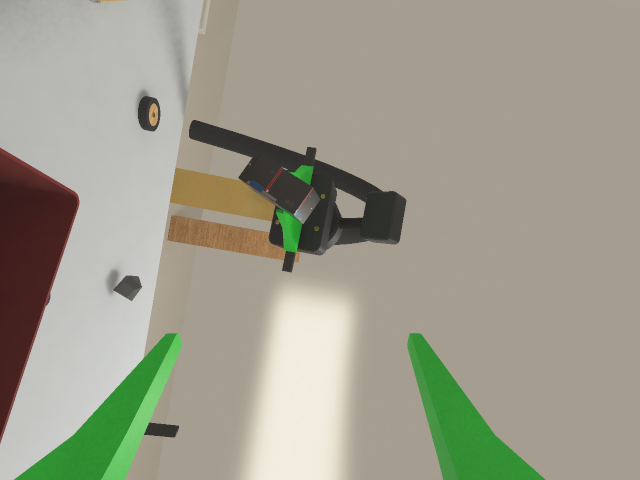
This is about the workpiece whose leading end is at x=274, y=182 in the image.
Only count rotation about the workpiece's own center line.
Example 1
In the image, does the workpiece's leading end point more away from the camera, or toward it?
Toward
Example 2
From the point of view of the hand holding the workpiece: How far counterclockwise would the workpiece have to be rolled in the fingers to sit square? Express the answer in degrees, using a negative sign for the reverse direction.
-24
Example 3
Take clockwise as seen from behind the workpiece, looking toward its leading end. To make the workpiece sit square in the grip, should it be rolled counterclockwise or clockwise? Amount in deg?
Clockwise, 24°
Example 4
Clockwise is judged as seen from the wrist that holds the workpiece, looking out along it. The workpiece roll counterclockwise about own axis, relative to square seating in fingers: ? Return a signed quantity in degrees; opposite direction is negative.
24
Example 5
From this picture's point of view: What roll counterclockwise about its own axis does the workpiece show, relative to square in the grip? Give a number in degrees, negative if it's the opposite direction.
-24
